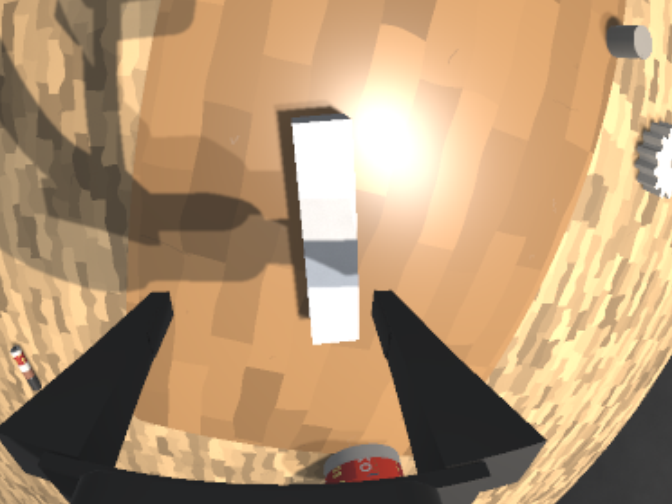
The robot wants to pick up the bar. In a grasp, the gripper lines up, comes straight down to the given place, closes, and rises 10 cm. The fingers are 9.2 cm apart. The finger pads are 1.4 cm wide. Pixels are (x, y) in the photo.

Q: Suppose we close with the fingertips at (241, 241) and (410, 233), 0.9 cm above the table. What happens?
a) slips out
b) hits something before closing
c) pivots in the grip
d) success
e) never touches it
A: d
